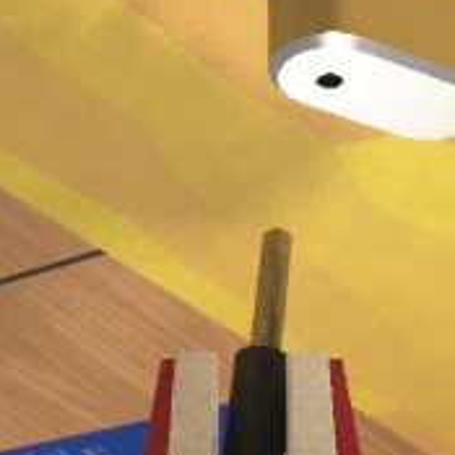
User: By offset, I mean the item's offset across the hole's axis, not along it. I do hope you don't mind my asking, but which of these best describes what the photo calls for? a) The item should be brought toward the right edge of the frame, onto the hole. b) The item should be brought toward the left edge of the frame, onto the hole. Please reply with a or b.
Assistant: a
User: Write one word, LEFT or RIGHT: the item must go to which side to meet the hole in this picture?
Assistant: RIGHT
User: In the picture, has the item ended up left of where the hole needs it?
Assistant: Yes
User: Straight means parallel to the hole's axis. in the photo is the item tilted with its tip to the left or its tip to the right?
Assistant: right
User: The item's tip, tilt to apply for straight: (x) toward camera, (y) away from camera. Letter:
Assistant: x
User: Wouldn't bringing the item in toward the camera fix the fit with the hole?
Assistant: No
